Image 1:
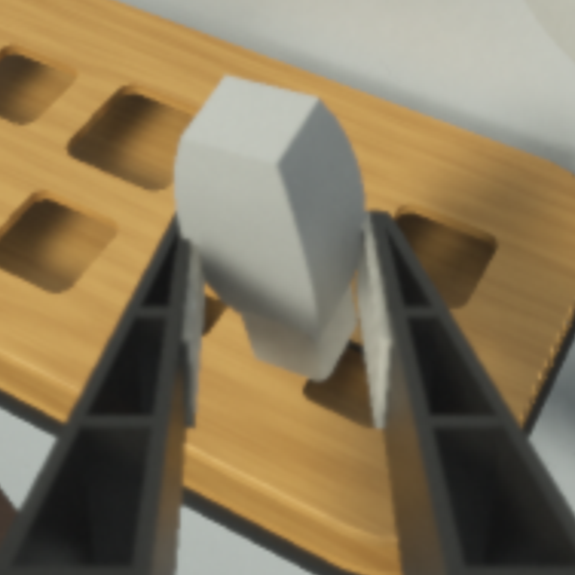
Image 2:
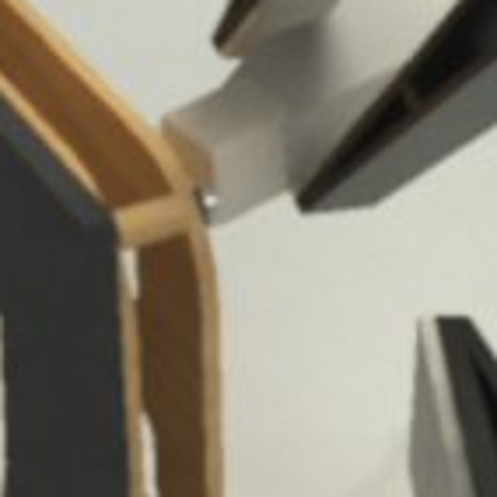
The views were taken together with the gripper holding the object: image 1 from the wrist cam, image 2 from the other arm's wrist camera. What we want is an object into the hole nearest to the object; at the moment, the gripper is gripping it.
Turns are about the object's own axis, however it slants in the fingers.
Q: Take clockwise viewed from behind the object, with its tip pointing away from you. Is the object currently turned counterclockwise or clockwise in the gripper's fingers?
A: Clockwise

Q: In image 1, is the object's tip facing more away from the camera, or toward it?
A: Away

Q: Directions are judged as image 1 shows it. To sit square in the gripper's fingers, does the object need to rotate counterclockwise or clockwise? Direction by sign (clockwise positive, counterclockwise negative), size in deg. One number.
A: -28
